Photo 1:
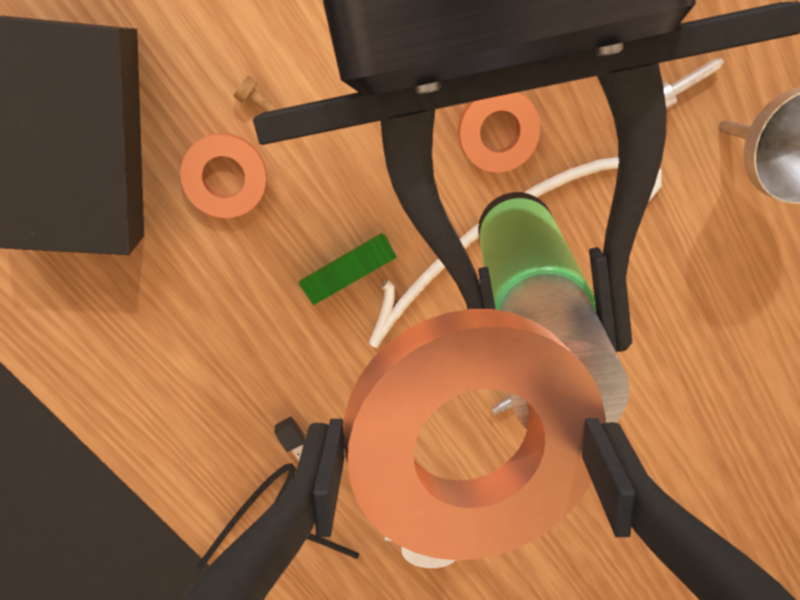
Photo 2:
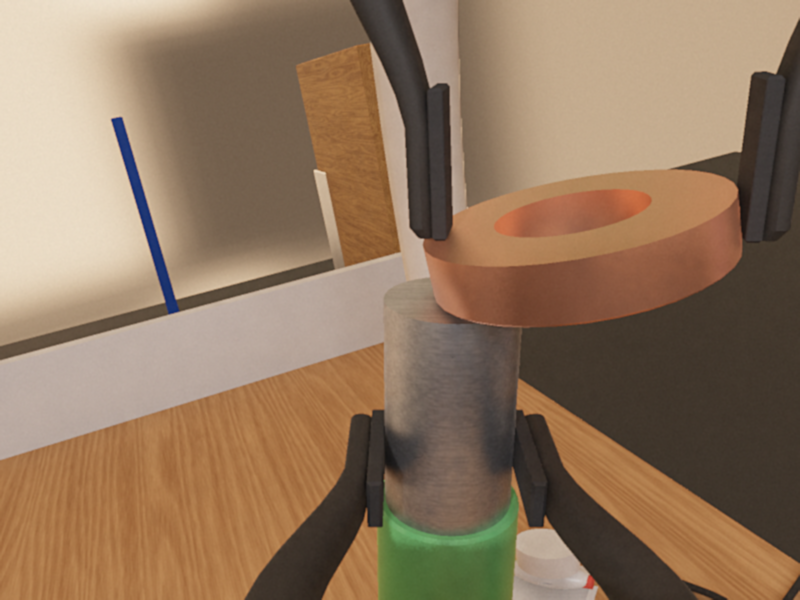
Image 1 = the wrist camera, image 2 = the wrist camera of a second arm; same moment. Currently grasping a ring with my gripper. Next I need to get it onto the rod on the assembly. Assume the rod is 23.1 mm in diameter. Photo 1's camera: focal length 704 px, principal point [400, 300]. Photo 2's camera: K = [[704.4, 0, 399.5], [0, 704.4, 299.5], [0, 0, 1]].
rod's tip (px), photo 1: [569, 393]
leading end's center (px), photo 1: [467, 425]
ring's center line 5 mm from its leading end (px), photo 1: [474, 438]
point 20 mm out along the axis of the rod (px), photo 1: [588, 451]
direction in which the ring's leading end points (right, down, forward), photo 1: [-0.16, -0.33, 0.93]
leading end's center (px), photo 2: [578, 265]
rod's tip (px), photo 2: [452, 298]
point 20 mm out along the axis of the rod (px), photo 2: [456, 177]
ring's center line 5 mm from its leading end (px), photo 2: [574, 236]
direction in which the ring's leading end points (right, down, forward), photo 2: [0.23, 0.92, 0.32]
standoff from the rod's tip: 5.6 mm
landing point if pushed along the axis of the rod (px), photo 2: [575, 297]
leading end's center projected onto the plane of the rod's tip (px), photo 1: [466, 410]

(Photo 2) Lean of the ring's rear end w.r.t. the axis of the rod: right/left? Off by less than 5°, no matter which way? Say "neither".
left

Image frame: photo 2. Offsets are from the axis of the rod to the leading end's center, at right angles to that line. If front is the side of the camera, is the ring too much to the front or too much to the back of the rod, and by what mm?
Too much to the back, 3.8 mm.

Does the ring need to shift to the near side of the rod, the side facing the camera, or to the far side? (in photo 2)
near
